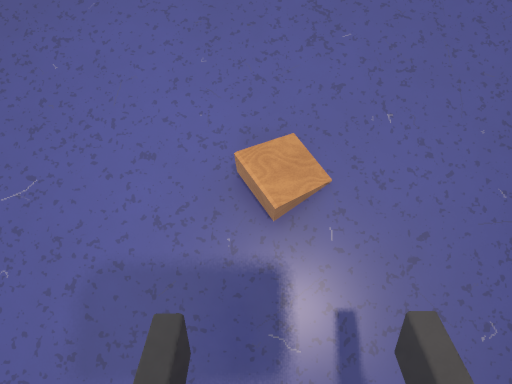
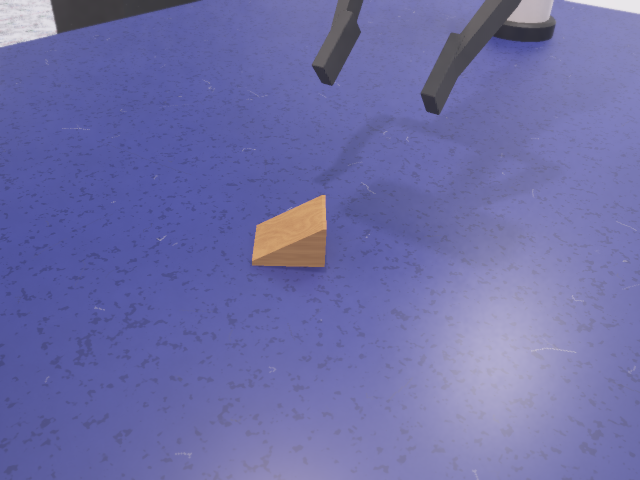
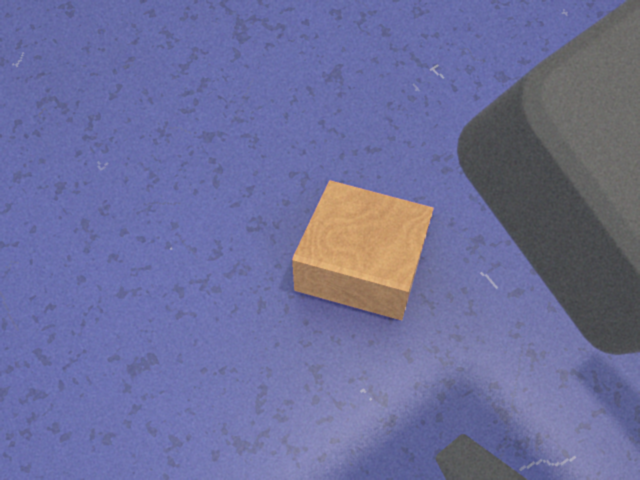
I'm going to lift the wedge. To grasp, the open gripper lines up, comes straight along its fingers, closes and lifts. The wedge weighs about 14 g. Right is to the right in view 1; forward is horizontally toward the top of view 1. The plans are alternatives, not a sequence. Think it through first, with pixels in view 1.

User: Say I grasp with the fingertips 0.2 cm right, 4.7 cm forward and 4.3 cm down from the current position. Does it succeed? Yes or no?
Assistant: Open fingertips: (215, 222) and (356, 220)
Their height above the table: 3.2 cm
Way in: clear.
Between the pads: nothing. They close 1.0 cm short of it.
Answer: No

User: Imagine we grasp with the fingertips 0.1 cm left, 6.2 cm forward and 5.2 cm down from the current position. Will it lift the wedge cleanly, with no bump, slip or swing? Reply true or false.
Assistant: Open fingertips: (214, 197) and (345, 195)
Their height above the table: 2.3 cm
Way in: clear.
The fingers overlap it by 0.7 cm from their tips.
They meet a corner or a slope.
That's too steep for friction to hold.
Answer: false

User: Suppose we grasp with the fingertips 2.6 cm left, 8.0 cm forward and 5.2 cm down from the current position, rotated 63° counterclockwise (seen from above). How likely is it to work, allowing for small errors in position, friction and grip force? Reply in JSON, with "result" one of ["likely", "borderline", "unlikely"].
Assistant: Open fingertips: (200, 220) and (259, 114)
Their height above the table: 2.3 cm
Way in: clear.
The fingers overlap it by 1.5 cm from their tips.
They meet a corner or a slope.
That's too steep for friction to hold.
Answer: {"result": "unlikely"}

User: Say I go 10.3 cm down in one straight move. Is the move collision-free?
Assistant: Path of the gripper's tip: (293, 333) to (278, 322)
Height above the table: 7.5 cm to -2.8 cm
After 6.8 cm, a finger hits the table at (362, 338).
Answer: No

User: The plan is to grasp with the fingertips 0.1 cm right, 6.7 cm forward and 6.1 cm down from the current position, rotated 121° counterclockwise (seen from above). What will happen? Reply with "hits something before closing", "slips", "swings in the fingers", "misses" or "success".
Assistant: Open fingertips: (249, 144) and (317, 245)
Their height above the table: 1.4 cm
Way in: clear.
The fingers overlap it by 1.0 cm from their tips.
Width at the pads: 3.7 cm
Once gripped, the pads press on it head-on.
Weight: about 14 g
Center of mass: (276, 176)
The pads can hold that.
Answer: success

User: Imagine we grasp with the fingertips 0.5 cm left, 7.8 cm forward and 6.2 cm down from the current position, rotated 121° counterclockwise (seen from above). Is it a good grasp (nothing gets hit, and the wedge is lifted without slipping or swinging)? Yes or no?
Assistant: Open fingertips: (238, 128) and (303, 224)
Their height above the table: 1.3 cm
Way in: clear.
The fingers overlap it by 1.1 cm from their tips.
Width at the pads: 3.7 cm
Once gripped, the pads press on it head-on.
Weight: about 14 g
Center of mass: (276, 176)
The pads can hold that.
Answer: Yes
